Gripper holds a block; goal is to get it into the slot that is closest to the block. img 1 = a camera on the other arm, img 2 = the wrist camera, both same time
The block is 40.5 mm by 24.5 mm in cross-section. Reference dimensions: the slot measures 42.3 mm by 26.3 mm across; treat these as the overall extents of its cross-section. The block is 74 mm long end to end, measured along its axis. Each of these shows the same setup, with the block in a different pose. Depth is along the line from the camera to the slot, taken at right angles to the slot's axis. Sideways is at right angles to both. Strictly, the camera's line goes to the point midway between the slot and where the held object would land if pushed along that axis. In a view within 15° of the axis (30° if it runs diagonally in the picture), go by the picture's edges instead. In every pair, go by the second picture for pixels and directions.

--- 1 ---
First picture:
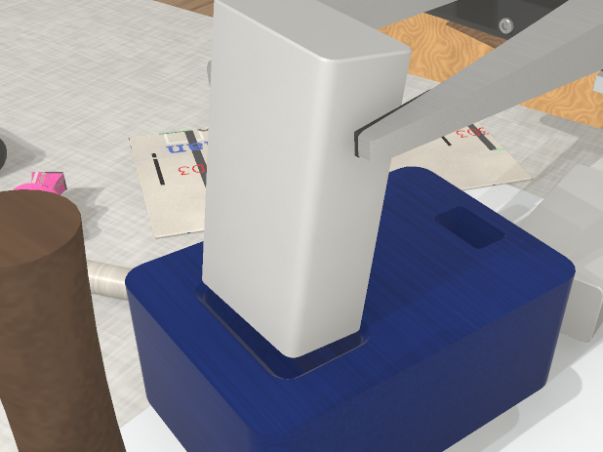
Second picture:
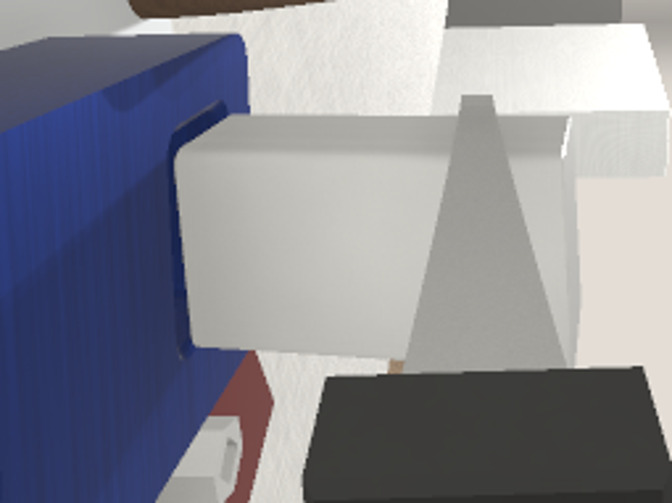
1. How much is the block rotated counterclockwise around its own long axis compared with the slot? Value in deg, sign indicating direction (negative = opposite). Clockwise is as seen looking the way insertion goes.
+3

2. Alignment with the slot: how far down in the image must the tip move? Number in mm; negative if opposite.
-1

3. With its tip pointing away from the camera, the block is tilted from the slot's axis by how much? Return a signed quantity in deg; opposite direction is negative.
+7

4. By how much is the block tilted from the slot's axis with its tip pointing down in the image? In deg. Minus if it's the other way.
-2

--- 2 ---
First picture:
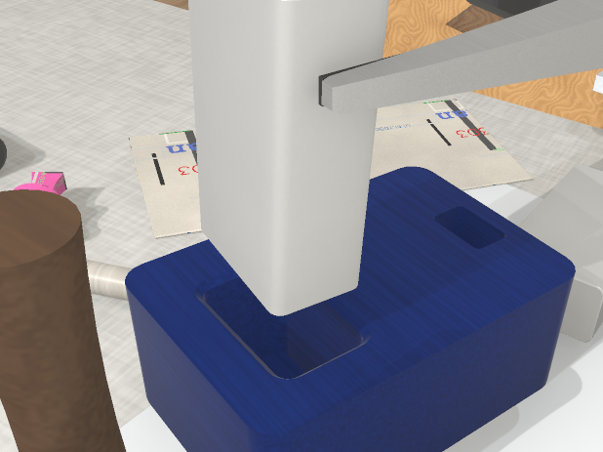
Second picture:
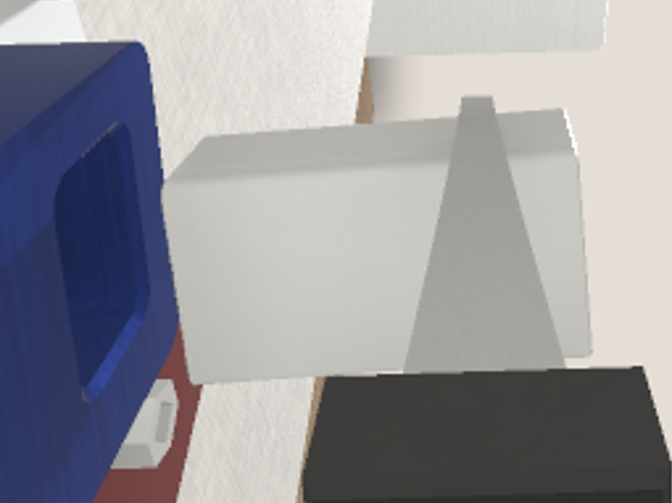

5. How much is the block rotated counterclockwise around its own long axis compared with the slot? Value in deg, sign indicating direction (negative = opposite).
-4

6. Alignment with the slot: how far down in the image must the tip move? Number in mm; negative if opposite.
0

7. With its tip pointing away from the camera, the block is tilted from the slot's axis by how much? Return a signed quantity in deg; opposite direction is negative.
+3

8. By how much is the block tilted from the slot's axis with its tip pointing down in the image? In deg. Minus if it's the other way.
+2

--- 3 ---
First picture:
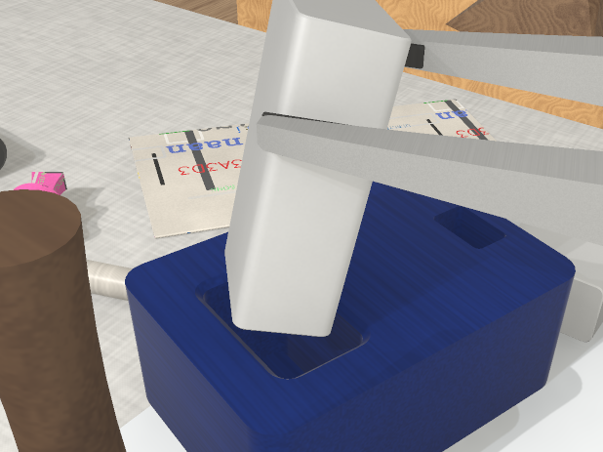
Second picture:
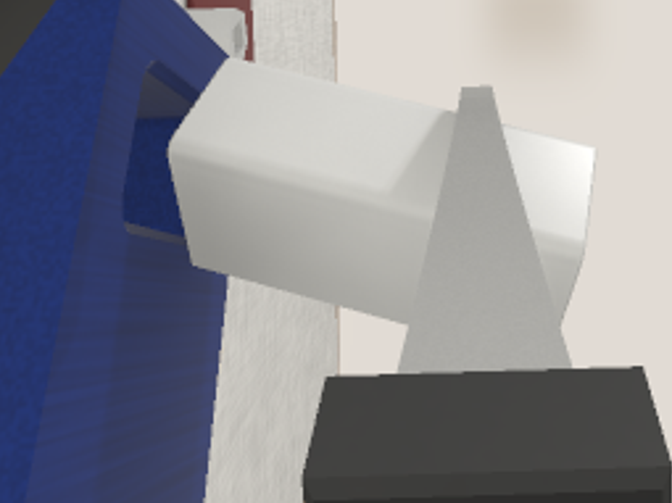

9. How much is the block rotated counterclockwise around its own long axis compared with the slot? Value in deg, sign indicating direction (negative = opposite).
-28

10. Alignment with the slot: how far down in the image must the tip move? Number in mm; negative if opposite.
-1

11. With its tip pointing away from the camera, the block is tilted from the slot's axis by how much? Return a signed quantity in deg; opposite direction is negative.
+3

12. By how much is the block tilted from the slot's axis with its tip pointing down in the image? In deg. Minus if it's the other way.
-15

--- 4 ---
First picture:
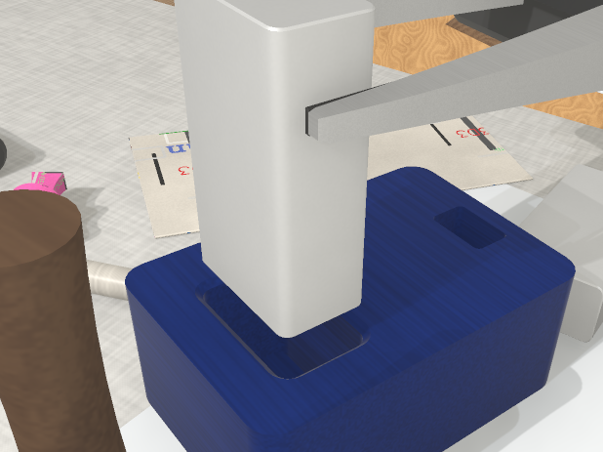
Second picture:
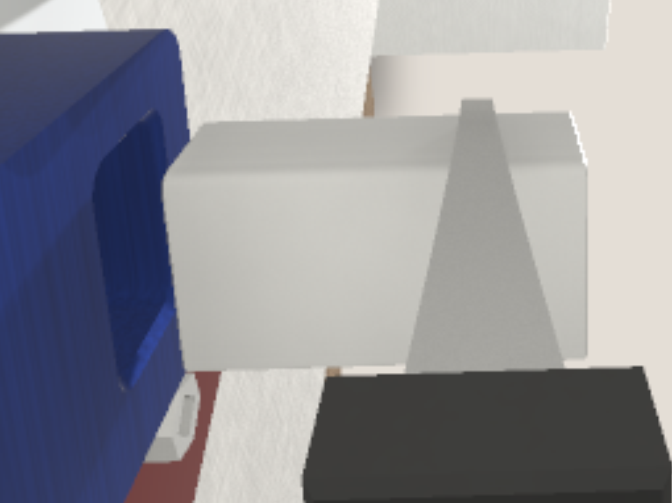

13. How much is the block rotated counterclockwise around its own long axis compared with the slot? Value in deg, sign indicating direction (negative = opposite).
0

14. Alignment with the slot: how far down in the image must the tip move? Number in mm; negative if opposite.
0

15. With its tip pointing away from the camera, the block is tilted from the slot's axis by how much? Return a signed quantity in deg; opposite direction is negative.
0

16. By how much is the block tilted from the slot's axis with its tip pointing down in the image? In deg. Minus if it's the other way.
0

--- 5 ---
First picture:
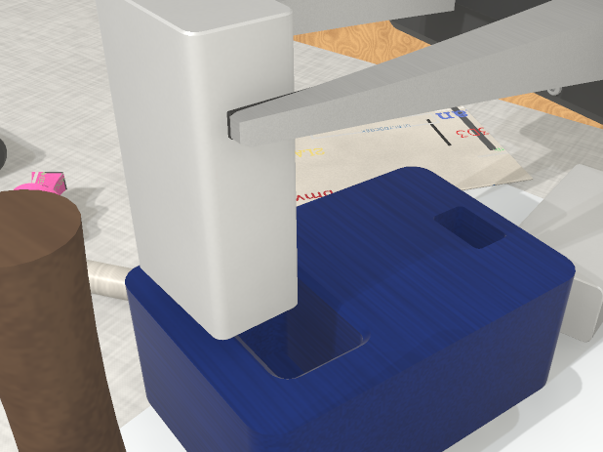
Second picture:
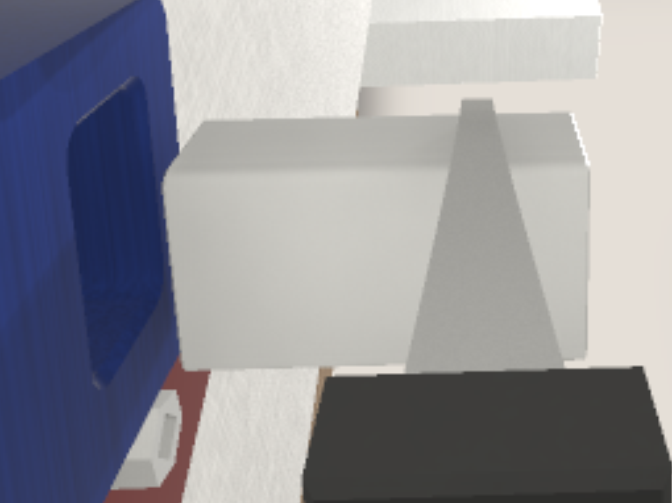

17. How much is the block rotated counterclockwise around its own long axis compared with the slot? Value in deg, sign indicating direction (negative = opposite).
+3

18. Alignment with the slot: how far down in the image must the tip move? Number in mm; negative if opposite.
-4

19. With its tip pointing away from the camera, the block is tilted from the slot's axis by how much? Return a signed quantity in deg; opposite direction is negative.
0

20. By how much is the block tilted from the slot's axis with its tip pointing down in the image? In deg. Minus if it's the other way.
-1
